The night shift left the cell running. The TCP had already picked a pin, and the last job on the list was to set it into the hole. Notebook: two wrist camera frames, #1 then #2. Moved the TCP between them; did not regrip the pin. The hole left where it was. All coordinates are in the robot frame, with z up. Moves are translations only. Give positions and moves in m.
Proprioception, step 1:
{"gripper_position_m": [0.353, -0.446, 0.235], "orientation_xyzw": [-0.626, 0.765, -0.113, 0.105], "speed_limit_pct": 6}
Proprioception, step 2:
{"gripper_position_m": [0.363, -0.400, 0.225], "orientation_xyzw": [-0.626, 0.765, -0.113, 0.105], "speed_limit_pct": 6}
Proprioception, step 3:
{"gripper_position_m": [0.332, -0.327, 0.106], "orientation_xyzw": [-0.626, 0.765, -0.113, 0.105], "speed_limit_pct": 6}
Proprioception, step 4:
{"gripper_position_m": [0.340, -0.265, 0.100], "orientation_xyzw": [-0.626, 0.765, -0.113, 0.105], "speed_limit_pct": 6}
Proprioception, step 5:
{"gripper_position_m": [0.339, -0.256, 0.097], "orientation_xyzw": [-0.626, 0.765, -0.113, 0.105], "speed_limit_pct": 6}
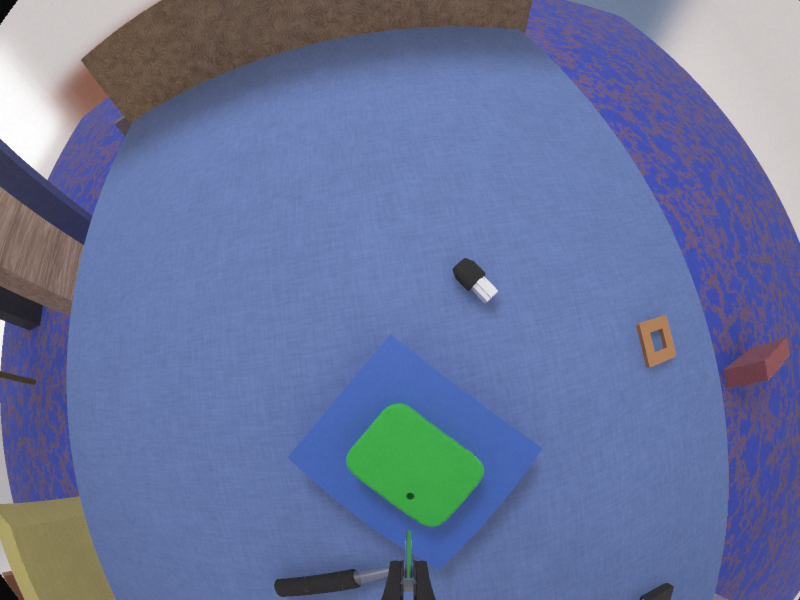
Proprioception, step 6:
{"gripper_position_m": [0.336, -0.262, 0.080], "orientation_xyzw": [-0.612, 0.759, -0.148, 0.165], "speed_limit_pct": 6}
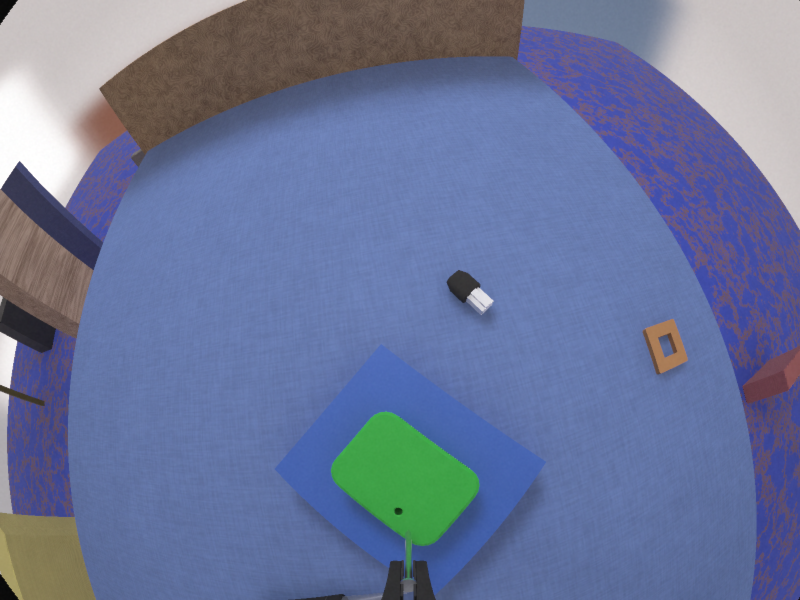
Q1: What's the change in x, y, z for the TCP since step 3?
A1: [0.004, 0.065, -0.026]
